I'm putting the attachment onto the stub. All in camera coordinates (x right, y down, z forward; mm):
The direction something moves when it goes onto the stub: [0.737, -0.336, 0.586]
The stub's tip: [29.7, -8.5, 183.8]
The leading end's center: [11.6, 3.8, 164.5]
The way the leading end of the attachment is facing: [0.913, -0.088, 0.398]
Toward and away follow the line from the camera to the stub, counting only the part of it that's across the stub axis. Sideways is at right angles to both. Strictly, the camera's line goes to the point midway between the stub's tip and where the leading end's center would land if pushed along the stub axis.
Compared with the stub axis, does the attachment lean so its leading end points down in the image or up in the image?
Down
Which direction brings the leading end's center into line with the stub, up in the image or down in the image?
Up
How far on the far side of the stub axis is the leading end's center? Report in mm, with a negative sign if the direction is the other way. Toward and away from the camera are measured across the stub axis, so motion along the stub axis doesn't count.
-2.8
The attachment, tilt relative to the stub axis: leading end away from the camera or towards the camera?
Towards
